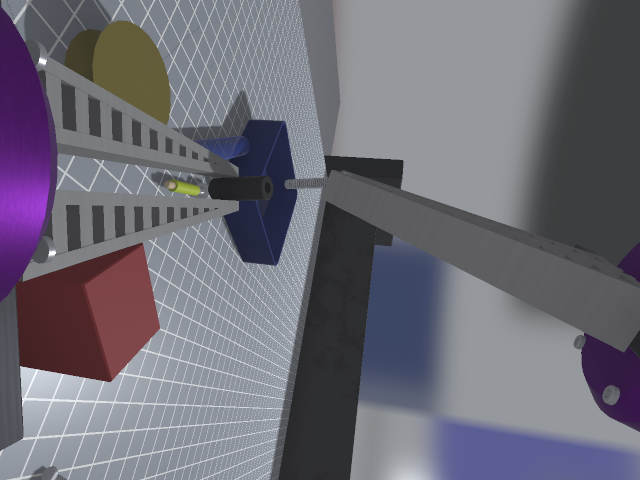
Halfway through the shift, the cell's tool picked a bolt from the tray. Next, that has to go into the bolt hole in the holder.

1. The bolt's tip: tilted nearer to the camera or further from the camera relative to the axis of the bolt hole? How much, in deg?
further, 18 degrees

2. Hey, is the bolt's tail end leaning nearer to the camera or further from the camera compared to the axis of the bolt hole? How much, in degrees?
nearer, 18 degrees

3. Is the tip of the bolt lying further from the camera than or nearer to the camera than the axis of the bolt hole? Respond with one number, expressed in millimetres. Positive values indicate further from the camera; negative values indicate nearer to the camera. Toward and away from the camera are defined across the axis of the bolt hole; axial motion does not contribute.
0
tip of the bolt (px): (287,184)
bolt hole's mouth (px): (267,187)
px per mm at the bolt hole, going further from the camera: 1.2
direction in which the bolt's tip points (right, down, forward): [-0.75, -0.07, 0.66]
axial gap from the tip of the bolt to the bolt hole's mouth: 10 mm
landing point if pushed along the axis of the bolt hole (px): (267,185)
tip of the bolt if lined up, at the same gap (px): (287,187)
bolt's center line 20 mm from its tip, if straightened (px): (332,182)
